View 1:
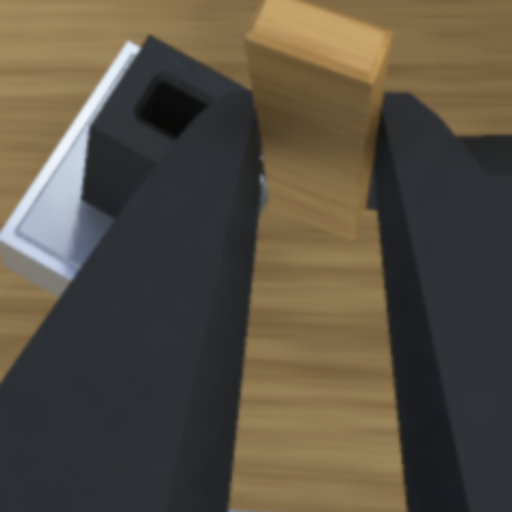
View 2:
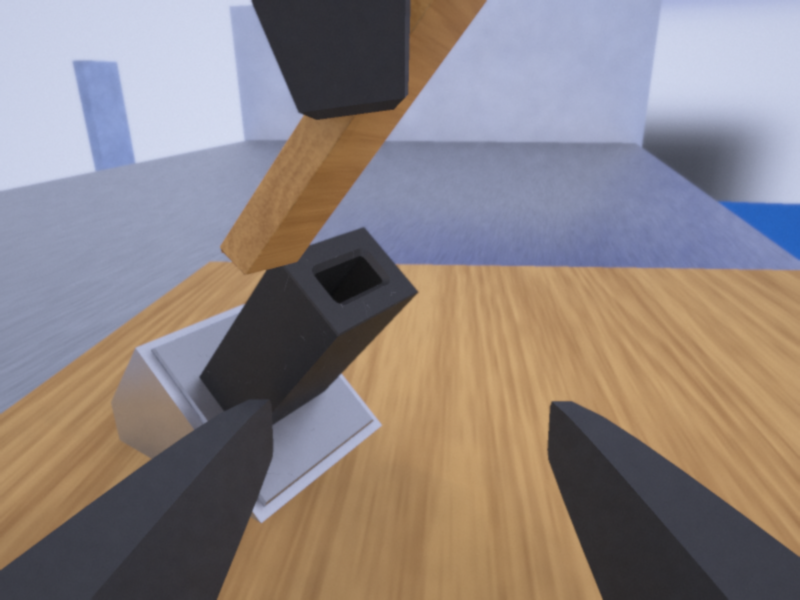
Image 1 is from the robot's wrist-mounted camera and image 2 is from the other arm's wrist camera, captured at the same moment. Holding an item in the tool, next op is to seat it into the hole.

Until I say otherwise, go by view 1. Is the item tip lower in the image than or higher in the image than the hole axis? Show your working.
Tip at (317, 206), hole at (190, 116)
Gap along the axis ≈ 10.7 mm
Pushed straight in, it lands at (304, 220)
Its miss has a component of 94.9 px down in the image
Scale that way ≈ 4.84 px/mm
Offset = 94.9 / 4.84 = 19.6 mm
So: lower

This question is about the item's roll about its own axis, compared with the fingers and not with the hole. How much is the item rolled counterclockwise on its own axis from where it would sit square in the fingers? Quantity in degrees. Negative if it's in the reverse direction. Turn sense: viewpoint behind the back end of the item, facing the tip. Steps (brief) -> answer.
Across its tip, its midline runs from (279, 191) to (357, 222)
Square in the fingers, that would run from (276, 206) to (359, 207)
So it's rolled about 21° clockwise
So: -21

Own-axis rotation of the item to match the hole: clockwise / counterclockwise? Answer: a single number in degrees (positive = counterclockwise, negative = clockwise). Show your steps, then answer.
Across its tip, its midline runs from (279, 191) to (357, 222)
Matched to the hole, that would run from (280, 189) to (356, 224)
So it's rolled about 4° counterclockwise
So: -4

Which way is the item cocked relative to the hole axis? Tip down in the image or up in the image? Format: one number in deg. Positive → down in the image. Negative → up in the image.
2

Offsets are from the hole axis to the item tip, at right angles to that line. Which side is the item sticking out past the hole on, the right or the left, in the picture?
right

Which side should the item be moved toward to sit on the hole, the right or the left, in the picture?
left

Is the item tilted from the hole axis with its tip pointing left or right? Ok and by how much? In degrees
14° right

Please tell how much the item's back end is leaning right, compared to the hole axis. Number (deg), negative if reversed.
-14

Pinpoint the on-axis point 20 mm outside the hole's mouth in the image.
(203, 81)

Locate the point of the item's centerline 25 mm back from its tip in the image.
(317, 163)

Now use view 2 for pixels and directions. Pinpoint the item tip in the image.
(258, 257)

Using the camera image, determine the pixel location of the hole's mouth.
(352, 275)

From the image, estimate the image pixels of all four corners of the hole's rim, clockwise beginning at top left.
(315, 270), (364, 251), (387, 278), (339, 301)

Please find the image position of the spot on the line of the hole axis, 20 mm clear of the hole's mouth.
(395, 221)

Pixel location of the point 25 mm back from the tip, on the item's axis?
(327, 157)

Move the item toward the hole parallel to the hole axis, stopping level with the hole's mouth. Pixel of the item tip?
(239, 289)

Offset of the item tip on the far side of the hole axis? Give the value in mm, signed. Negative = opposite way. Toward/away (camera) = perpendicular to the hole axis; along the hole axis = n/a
-25.1

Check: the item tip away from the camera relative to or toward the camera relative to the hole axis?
toward
